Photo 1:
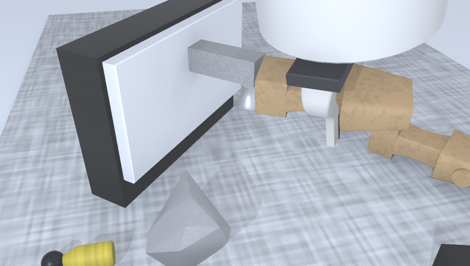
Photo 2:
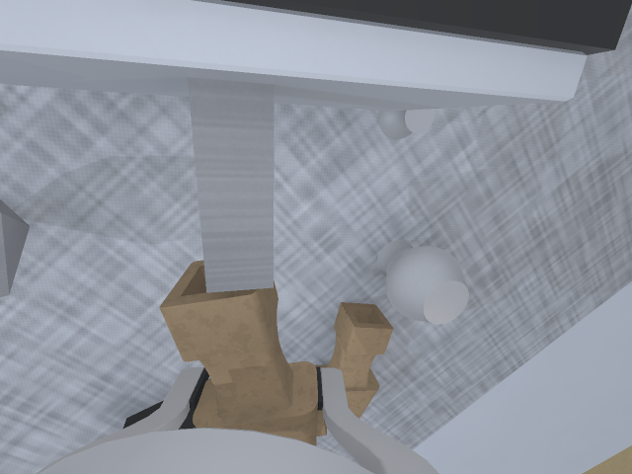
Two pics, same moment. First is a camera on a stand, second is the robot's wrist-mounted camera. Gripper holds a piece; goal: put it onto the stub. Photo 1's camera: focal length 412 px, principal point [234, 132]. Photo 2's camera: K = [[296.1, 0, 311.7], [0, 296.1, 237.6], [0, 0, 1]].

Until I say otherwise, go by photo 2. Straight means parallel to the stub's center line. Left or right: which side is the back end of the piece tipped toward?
Right
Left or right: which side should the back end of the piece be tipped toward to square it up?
Left
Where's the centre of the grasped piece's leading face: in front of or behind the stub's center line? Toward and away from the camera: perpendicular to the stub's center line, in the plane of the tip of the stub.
behind
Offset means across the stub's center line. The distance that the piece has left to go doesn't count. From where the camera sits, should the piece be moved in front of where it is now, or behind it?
in front
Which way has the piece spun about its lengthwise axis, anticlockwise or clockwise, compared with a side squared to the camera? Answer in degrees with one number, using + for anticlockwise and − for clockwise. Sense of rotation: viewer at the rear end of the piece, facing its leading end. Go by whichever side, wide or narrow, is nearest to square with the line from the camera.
22.7
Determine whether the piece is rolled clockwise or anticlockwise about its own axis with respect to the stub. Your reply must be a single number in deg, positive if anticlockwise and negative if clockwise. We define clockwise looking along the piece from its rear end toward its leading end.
11.9
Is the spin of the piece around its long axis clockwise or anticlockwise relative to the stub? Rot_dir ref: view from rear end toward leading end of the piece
anticlockwise
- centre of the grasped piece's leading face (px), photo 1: [259, 84]
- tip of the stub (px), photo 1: [259, 70]
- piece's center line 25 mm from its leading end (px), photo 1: [306, 90]
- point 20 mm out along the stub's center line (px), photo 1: [294, 77]
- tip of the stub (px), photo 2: [240, 274]
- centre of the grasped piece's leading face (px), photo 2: [219, 275]
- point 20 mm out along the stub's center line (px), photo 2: [243, 340]
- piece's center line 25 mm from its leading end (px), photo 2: [242, 347]
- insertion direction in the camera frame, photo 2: [0.05, -0.93, -0.36]
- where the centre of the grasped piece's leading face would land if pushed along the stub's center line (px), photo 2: [218, 265]
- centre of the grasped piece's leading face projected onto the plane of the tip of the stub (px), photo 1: [255, 83]
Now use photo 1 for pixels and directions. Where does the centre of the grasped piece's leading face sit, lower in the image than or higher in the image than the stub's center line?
lower
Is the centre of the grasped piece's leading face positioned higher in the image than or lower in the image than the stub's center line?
lower
